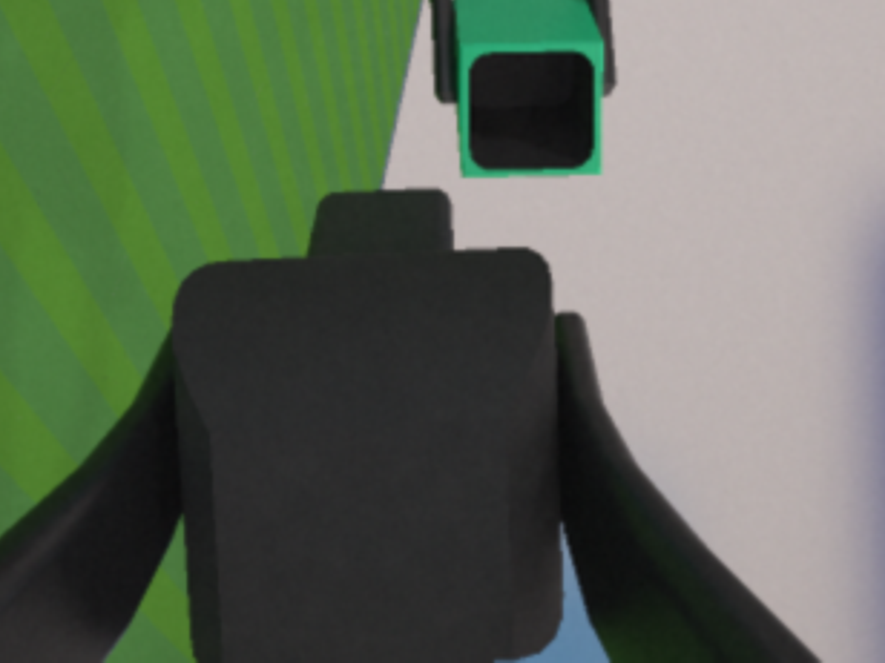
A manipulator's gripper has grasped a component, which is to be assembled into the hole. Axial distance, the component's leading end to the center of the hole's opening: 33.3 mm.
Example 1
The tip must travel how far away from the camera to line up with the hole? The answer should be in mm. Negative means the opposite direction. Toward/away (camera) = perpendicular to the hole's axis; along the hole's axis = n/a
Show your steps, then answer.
Tip at (386, 252), hole at (531, 111)
Gap along the axis ≈ 33.3 mm
Pushed straight in, it lands at (392, 141)
Its miss has a component of 18.1 px away from the camera
Scale that way ≈ 5.59 px/mm
Offset = 18.1 / 5.59 = 3.2 mm
=> -3.2
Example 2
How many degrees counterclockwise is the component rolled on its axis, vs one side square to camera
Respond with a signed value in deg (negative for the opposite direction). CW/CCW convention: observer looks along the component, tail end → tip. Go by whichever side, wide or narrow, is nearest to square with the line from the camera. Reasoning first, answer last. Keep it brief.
Across its tip, its midline runs from (322, 255) to (450, 249)
Square to the camera, that would run from (322, 247) to (450, 256)
So it's rolled about 7° counterclockwise
=> +7
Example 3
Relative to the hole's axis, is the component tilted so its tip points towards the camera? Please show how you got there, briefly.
If it were straight, the component would be seen about 31° from end-on
It's seen about 26° from end-on
Its tail end leans 31 - 26 = 5° towards the camera, so its tip points away from the camera
=> no
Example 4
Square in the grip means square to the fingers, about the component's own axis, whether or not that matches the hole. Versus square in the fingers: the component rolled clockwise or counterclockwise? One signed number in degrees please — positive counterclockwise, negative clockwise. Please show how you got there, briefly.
Across its tip, its midline runs from (322, 255) to (450, 249)
Square in the fingers, that would run from (322, 253) to (450, 250)
So it's rolled about 2° counterclockwise
=> +2
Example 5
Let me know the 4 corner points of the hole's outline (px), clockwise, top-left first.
(467, 52), (595, 49), (594, 168), (469, 171)
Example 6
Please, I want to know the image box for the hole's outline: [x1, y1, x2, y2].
[467, 49, 595, 171]
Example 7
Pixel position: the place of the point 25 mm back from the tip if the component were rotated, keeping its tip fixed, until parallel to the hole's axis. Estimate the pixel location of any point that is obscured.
(380, 371)
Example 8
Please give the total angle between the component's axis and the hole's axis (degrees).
5
